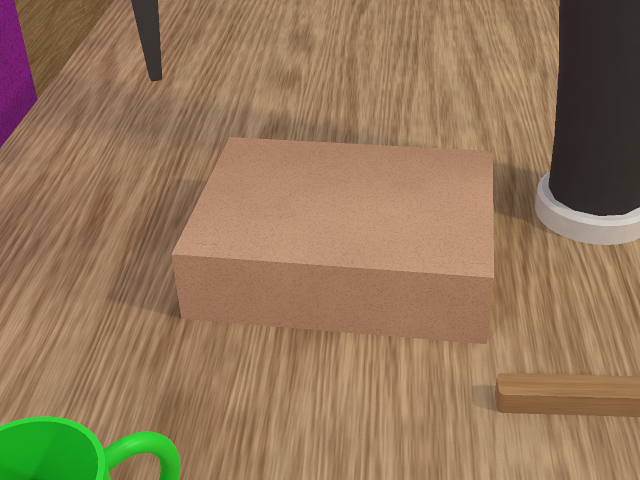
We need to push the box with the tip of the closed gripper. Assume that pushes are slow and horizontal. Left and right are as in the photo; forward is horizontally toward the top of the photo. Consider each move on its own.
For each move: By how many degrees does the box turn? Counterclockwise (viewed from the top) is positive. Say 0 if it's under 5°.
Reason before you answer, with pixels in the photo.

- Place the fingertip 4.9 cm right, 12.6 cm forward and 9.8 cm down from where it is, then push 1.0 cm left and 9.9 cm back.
Center of mass: [345, 230]
Path: [254, 122] to [232, 185]
Looking along the push, its line passes 8.4 cm right of the center of mass.
Pushing on the right turns it counterclockwise.
Answer: 23

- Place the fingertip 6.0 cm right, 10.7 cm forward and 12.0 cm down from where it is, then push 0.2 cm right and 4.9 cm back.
Center of mass: [345, 230]
Path: [268, 156] to [268, 187]
Looking along the push, its line passes 5.6 cm right of the center of mass.
Pushing on the right turns it counterclockwise.
Answer: 12
